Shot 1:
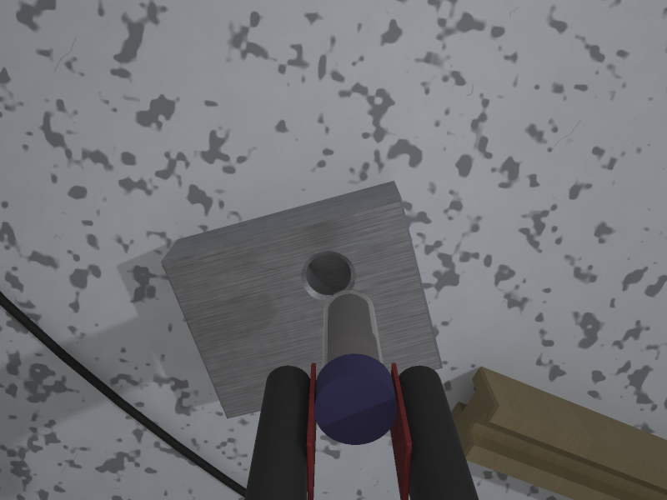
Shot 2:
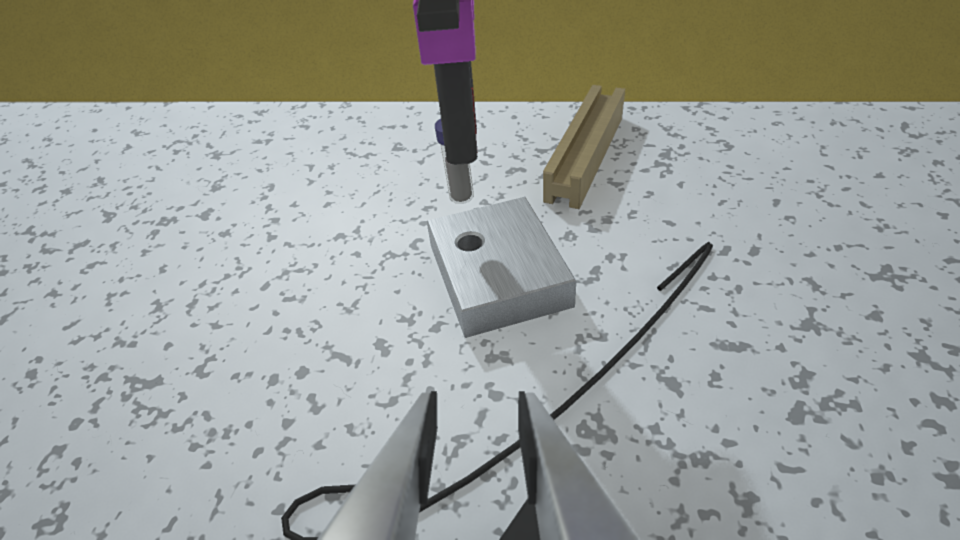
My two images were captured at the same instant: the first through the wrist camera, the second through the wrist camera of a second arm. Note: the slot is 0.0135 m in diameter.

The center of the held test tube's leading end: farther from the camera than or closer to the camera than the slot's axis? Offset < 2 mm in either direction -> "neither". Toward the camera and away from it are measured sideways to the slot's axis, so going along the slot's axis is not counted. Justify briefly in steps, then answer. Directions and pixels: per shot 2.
Shot 2: tip at (461, 197), slot at (469, 241)
Shot 1: tip at (348, 310), slot at (328, 276)
Let g be the gap along the axis, d the offset away from shot 2's camera, and s the offset to the right in shot 2
s ≈ -1.4 mm
In shot 2 it looks 22.6 mm out along the axis: 0.76 g + 0.65 d = 22.6
In shot 1 it looks 5.2 mm across the axis (right is positive): 1.0 d + 0.08 s = 5.2
Solving: g = 25.2 mm, d = 5.3 mm
Answer: farther
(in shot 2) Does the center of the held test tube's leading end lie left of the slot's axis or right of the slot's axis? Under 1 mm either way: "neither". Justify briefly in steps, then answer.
Tip at (461, 197), slot at (469, 241)
Gap along the axis ≈ 25.3 mm
Pushed straight in, it lands at (466, 234)
Its miss has a component of 2.7 px left
Scale that way ≈ 1.88 px/mm
Offset = 2.7 / 1.88 = 1.4 mm
Answer: left
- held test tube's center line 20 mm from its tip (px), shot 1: (351, 350)
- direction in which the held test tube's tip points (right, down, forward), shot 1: [0.00, -0.34, 0.94]
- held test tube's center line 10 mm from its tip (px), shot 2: (459, 180)
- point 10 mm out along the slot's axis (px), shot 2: (468, 226)
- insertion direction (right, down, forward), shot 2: [0.08, 0.72, 0.69]
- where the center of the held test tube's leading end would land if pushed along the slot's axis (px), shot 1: (346, 271)
